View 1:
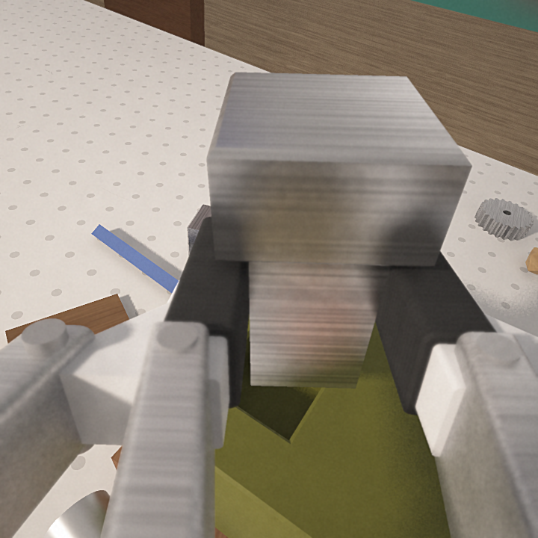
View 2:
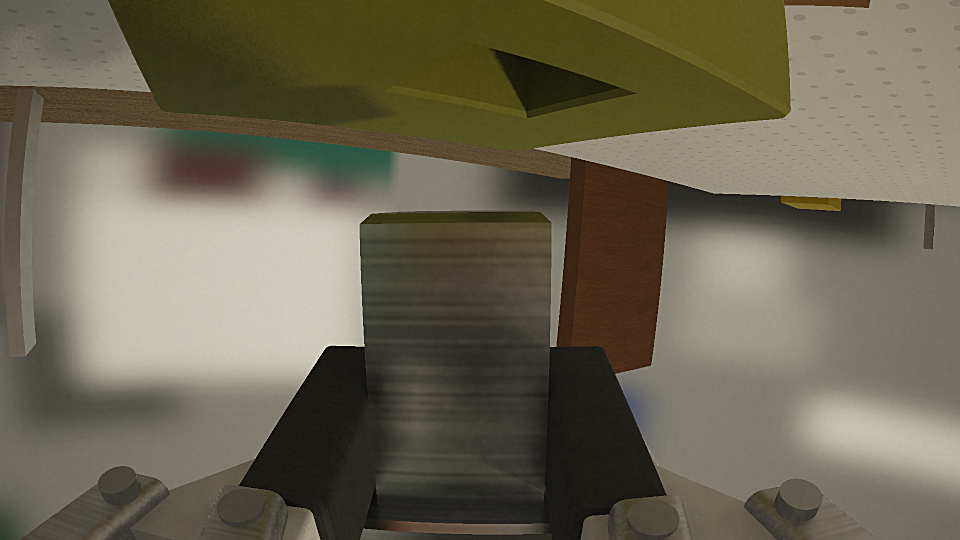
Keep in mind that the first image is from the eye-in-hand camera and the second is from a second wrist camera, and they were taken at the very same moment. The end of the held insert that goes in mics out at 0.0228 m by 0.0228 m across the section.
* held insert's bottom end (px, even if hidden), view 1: [300, 348]
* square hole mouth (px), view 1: [273, 374]
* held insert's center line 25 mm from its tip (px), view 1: [309, 270]
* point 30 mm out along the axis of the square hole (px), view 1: [286, 303]
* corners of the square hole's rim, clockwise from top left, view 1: [260, 322], [334, 365], [289, 438], [206, 383]
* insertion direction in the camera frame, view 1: [-0.09, 0.71, 0.69]
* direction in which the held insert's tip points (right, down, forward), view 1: [-0.02, 0.75, 0.66]
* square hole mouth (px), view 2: [503, 88]
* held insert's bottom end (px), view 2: [460, 211]
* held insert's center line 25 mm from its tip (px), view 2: [462, 383]
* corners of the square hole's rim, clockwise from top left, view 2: [392, 91], [468, 45], [627, 92], [525, 116]
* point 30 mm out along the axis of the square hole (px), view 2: [489, 288]
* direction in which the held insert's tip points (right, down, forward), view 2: [-0.01, -0.99, -0.13]
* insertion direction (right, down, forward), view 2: [0.07, -0.99, -0.08]
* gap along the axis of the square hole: 19.1 mm
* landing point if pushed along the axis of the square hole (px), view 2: [470, 79]
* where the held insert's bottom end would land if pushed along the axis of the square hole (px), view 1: [290, 388]
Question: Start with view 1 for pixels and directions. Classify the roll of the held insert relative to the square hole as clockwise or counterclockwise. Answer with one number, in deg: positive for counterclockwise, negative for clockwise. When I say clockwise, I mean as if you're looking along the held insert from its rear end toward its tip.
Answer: 31.2
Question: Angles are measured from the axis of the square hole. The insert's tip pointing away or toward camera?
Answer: toward
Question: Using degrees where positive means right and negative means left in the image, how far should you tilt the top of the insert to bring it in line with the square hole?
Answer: 4.8°
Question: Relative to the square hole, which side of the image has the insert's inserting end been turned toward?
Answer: Right
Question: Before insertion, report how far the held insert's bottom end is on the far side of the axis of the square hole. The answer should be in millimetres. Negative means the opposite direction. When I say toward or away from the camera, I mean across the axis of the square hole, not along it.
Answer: -3.1
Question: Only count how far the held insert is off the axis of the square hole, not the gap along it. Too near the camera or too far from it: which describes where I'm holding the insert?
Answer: Too near the camera.
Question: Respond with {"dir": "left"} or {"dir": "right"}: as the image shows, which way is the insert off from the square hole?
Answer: {"dir": "right"}
